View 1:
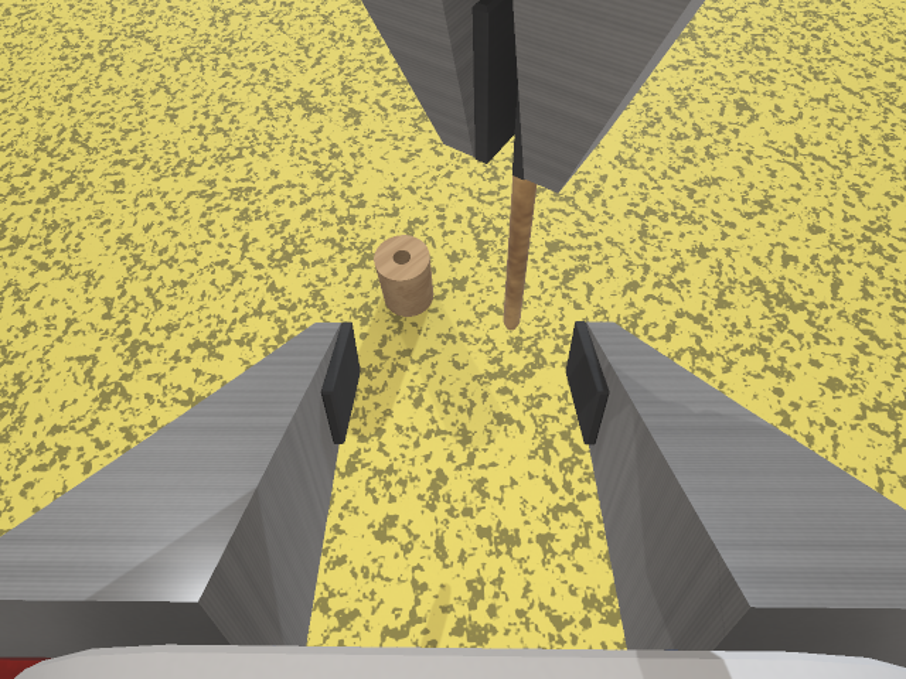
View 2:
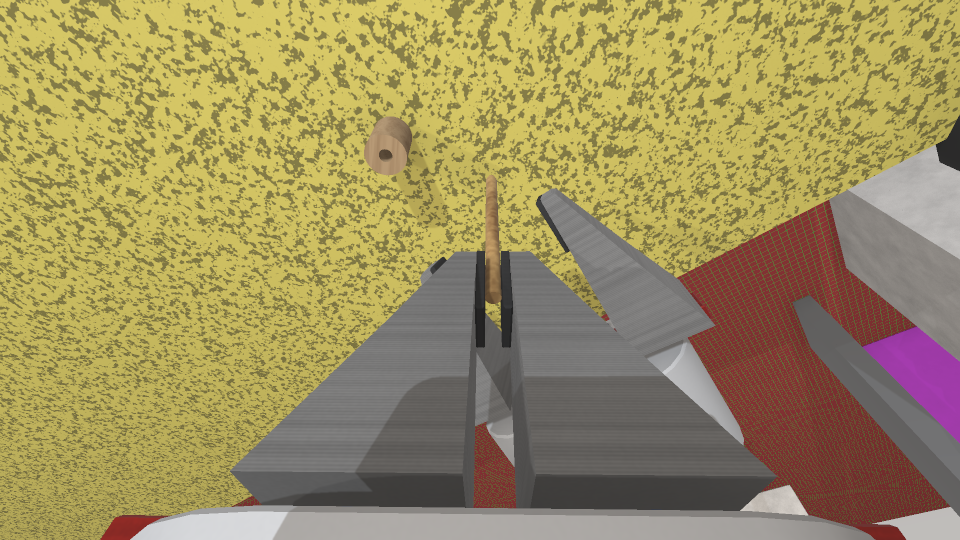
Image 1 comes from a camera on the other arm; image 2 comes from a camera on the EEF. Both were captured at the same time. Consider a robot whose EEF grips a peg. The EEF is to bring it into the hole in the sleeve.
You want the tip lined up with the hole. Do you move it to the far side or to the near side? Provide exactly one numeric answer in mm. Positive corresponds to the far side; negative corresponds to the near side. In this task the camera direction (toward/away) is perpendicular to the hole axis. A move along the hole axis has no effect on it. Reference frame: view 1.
31.2
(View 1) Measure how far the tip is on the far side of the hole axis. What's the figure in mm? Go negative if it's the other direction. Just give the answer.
-31.2
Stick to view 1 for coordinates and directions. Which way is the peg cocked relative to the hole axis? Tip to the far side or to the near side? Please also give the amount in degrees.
Near side, 2°
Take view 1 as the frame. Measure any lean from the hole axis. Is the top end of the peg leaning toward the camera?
No
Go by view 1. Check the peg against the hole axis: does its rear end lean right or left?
Left
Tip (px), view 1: (511, 325)
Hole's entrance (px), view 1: (401, 257)
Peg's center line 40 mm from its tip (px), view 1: (521, 218)
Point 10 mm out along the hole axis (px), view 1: (397, 236)
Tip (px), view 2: (491, 178)
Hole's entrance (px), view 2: (385, 155)
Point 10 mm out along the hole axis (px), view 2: (381, 166)
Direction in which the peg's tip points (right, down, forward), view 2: [0.02, -0.63, 0.77]
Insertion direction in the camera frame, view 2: [-0.04, -0.64, 0.77]
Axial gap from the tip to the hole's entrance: 9.8 mm
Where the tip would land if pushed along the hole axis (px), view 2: (489, 167)
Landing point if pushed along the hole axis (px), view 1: (508, 342)
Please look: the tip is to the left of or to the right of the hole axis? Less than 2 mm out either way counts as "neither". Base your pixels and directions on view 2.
Right
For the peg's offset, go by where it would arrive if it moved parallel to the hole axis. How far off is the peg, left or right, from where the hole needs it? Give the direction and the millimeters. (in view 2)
43.5 mm right
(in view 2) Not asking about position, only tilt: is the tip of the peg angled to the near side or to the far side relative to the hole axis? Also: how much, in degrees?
0°
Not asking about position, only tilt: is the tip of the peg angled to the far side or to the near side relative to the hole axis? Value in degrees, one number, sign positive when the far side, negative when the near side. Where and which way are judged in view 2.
0
